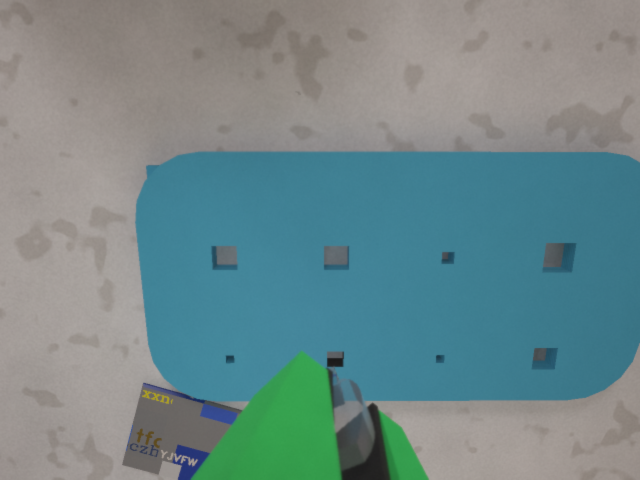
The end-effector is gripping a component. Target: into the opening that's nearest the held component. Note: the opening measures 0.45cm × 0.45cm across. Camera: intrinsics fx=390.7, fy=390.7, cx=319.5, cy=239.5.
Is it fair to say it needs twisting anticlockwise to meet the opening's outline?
No
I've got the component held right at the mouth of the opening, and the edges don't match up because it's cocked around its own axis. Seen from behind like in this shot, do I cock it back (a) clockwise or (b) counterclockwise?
a
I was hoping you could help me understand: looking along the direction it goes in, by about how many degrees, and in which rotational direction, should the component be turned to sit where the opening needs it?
20.8° clockwise
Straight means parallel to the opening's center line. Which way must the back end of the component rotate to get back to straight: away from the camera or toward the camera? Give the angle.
Away from the camera, 9.8°
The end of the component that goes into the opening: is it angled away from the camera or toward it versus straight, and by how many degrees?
Away from the camera, 9.8°
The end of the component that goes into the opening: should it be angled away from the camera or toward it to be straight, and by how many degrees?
Toward the camera, 9.8°
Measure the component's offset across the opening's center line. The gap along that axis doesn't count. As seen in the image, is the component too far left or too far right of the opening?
Too far left
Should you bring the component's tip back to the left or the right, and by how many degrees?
The right, 2.2°
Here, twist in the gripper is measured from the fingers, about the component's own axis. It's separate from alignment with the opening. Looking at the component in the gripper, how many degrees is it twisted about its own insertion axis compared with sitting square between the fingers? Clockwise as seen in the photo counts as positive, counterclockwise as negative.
28.1°
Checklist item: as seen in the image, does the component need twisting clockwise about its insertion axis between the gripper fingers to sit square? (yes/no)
No
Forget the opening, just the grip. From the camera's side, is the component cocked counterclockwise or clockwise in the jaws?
clockwise
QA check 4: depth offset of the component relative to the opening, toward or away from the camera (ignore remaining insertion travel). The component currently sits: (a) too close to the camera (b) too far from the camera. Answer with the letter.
a
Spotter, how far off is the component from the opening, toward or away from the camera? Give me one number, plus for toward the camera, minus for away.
+5.5 mm
